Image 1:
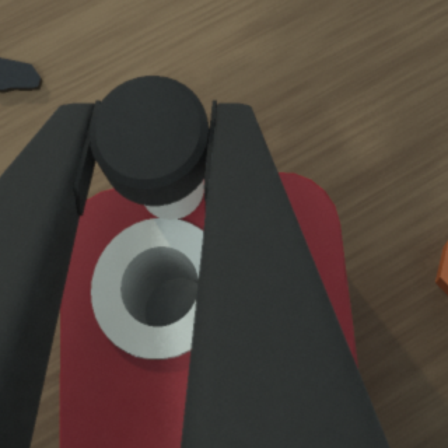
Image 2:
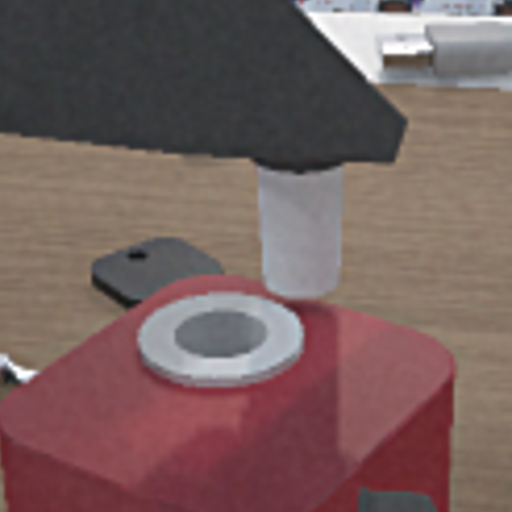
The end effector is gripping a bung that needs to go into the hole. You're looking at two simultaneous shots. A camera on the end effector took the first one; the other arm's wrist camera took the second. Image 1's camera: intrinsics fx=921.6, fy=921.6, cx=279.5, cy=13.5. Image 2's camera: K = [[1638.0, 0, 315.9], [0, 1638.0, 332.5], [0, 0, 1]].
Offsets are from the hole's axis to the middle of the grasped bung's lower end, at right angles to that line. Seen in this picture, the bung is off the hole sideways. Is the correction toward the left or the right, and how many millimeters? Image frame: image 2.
Toward the left, 11 mm

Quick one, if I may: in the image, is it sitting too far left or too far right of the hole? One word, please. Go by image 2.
right

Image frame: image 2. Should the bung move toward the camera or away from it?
toward
